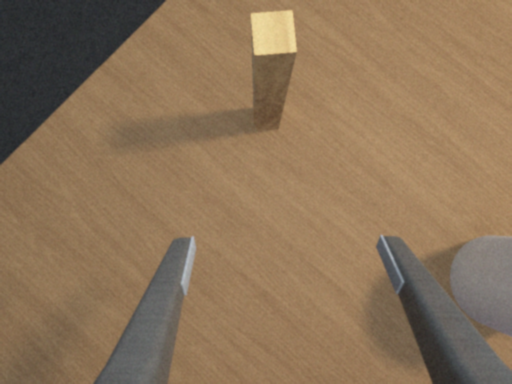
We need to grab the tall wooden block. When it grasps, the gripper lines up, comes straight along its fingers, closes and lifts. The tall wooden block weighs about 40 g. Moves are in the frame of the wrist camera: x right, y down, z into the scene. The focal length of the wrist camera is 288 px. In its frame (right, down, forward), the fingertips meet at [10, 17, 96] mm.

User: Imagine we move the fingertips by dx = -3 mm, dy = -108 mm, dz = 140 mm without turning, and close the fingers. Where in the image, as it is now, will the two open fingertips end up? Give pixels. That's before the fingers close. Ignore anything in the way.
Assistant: [227, 80] and [301, 79]

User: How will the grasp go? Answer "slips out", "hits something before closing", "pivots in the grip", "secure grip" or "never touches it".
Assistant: secure grip
